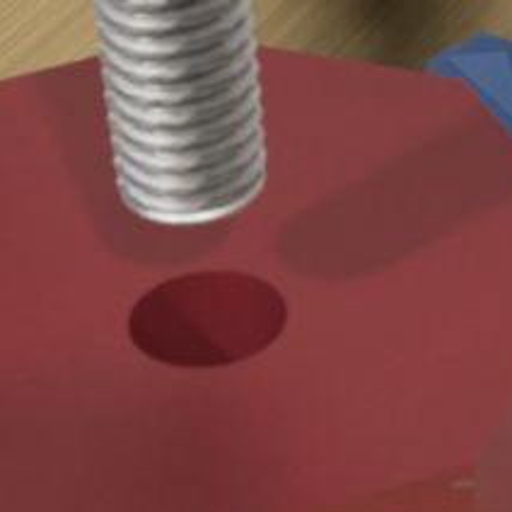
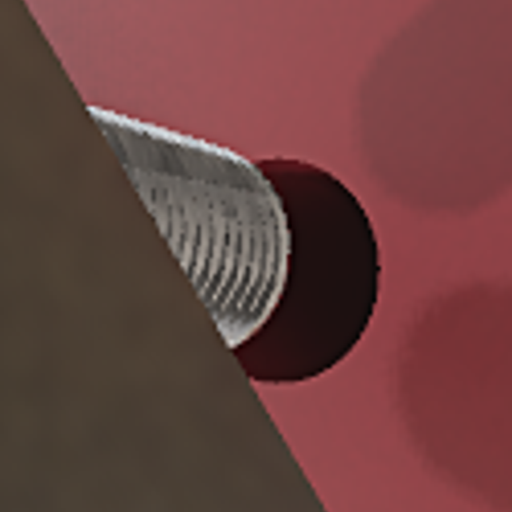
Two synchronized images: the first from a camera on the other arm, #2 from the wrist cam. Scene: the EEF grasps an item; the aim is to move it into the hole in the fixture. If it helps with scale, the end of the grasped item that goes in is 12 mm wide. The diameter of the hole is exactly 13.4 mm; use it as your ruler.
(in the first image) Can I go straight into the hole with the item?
Yes. It's lined up and straight, so guide it straight in.

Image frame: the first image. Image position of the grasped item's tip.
[193, 185]

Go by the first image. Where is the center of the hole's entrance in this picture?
[207, 317]

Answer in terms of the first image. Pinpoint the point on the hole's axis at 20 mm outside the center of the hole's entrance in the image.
[184, 106]

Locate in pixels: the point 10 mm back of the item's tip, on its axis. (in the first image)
[180, 72]

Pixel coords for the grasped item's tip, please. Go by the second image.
[198, 251]

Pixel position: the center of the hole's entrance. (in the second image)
[277, 269]

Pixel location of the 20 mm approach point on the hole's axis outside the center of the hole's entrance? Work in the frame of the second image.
[149, 241]

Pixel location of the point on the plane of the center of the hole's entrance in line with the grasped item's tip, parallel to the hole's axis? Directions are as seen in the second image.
[278, 269]

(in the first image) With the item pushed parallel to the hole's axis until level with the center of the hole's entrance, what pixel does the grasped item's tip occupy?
[207, 317]
